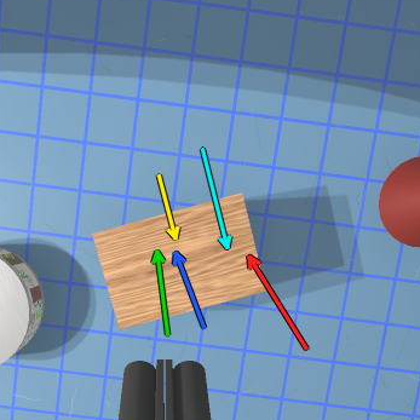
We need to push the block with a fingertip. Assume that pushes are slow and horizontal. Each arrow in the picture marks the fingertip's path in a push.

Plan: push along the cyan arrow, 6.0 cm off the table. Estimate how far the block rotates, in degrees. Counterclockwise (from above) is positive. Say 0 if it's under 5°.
-35
